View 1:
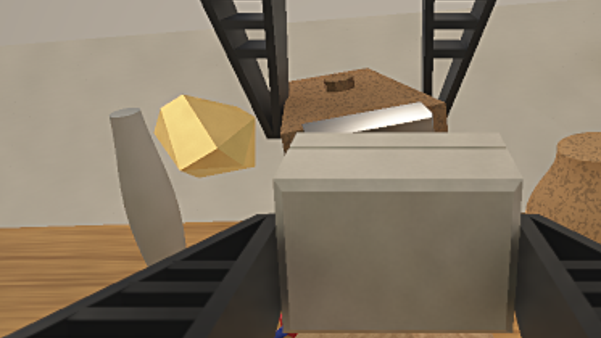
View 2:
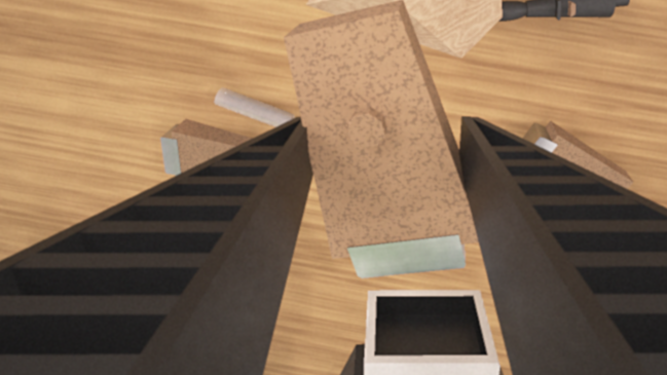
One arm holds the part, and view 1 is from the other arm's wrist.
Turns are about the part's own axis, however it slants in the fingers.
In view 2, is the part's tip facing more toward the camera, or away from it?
Away
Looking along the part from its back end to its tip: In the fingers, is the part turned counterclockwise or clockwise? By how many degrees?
Clockwise, 7°
